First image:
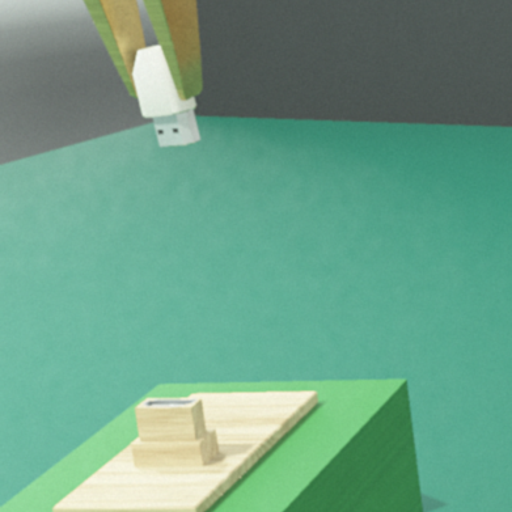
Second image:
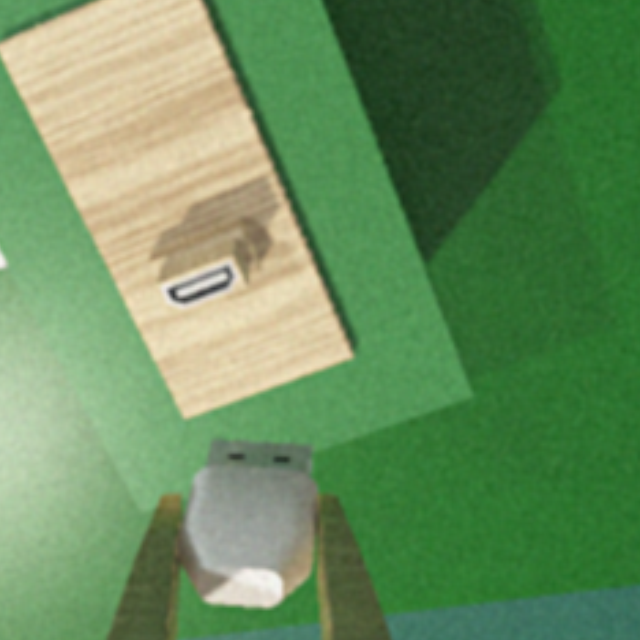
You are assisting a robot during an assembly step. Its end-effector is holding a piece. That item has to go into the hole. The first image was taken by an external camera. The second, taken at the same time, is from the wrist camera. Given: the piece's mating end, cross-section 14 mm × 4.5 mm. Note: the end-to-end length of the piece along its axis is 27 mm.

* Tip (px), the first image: [177, 144]
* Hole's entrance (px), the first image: [168, 403]
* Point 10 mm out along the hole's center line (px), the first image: [163, 369]
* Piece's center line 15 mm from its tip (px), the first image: [164, 91]
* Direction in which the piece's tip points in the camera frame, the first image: [0.21, 0.96, 0.17]
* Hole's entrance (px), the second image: [201, 286]
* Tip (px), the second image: [262, 454]
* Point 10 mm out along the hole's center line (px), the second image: [198, 306]
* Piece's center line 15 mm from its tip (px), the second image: [250, 520]
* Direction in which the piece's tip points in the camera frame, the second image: [0.11, -0.42, 0.90]
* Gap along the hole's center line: 75 mm
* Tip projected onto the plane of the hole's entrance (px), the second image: [264, 260]
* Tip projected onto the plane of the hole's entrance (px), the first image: [214, 401]
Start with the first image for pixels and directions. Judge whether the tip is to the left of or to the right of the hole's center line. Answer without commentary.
Right
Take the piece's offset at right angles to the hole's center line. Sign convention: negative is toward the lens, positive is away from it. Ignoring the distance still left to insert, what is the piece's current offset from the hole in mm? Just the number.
-6
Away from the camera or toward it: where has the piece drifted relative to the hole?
Toward it
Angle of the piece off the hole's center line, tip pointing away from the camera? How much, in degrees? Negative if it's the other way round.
-2
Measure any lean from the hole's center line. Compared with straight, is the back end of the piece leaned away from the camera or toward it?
Away from the camera
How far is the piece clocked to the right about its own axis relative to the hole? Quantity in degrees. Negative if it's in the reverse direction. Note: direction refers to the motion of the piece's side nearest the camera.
-23
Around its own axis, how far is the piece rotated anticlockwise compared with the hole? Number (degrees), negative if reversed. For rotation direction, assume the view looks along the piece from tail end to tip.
-23
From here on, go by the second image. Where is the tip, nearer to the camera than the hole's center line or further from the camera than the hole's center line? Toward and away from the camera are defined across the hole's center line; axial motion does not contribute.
Nearer
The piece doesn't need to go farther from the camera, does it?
Yes, it does.
